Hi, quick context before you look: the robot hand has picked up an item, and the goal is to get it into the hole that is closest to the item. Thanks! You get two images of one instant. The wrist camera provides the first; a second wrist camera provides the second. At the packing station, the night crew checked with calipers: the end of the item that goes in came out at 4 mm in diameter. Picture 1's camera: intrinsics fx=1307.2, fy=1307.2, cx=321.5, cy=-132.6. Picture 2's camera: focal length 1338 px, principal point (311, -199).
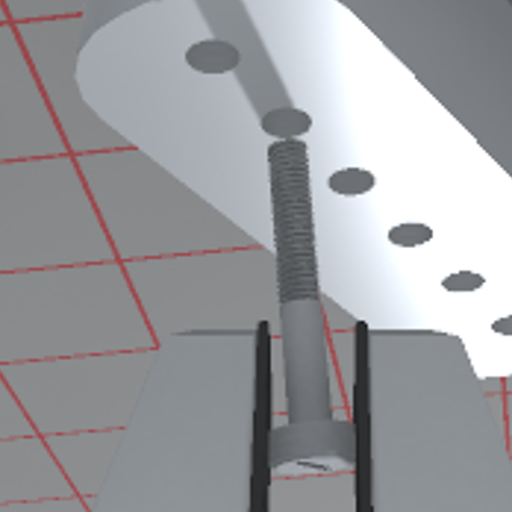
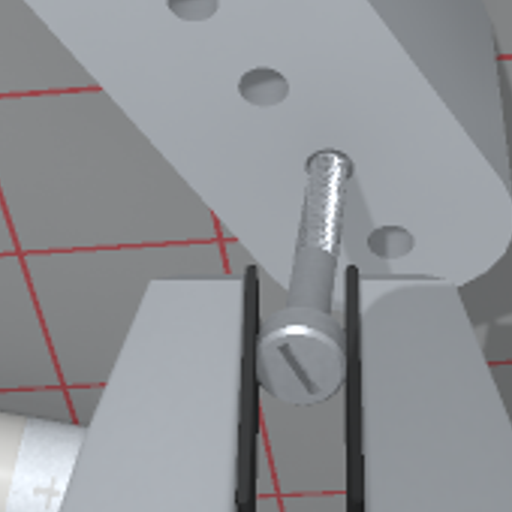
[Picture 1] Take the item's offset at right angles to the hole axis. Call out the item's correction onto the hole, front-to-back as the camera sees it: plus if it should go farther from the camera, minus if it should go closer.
-1 mm
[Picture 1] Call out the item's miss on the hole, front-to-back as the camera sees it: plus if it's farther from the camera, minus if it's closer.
+1 mm
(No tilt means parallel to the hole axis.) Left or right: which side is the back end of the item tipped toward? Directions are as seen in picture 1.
Right
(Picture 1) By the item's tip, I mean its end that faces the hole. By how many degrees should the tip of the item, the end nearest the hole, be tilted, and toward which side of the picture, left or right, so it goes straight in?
4° to the right
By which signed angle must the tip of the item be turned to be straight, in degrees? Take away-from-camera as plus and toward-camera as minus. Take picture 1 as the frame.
+12°
